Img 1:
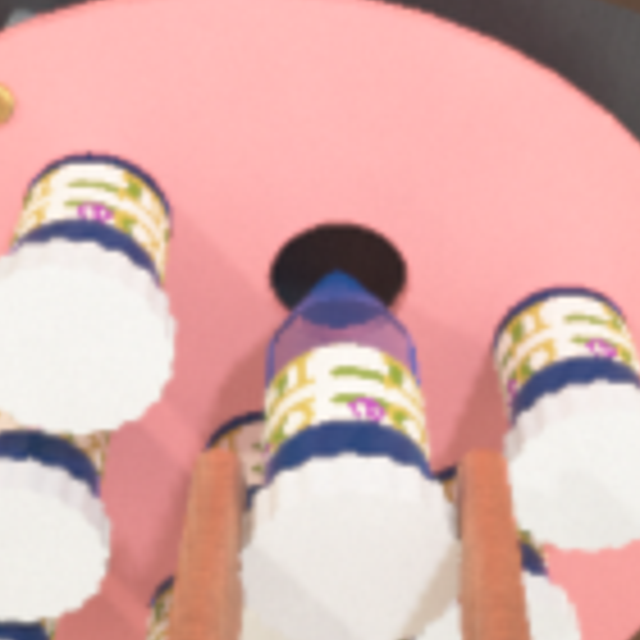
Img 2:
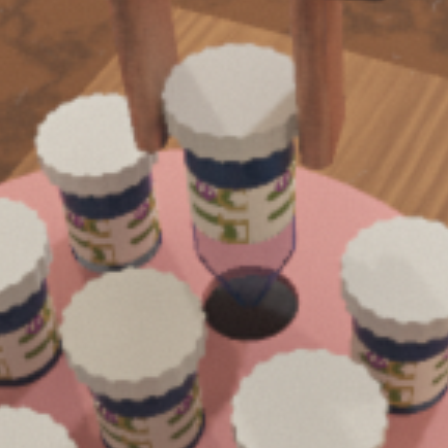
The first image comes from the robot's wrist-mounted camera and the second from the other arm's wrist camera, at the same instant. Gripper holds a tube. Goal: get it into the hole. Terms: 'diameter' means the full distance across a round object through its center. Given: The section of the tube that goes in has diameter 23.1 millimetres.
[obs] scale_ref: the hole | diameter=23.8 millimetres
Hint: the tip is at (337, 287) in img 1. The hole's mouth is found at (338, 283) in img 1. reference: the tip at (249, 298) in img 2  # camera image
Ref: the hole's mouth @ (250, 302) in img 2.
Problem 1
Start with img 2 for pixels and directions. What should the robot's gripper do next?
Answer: It's lined up and straight, so push it straight in.
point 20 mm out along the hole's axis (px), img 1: (342, 353)
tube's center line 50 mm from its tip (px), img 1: (347, 489)
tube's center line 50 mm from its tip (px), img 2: (238, 147)
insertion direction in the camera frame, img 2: [0.04, 0.66, 0.75]
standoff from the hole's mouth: 1.4 mm
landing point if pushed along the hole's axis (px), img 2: (249, 302)
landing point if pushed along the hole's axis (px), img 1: (337, 282)

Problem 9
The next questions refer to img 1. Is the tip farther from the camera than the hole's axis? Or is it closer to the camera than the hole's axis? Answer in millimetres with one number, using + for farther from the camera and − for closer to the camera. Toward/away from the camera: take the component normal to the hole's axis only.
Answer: 0.0
